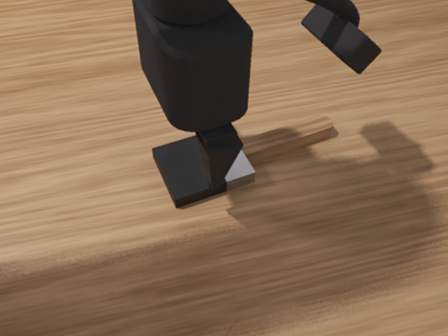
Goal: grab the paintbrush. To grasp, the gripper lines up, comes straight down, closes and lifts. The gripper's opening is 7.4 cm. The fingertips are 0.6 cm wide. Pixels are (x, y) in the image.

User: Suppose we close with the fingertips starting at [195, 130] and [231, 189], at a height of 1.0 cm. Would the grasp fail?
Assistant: No
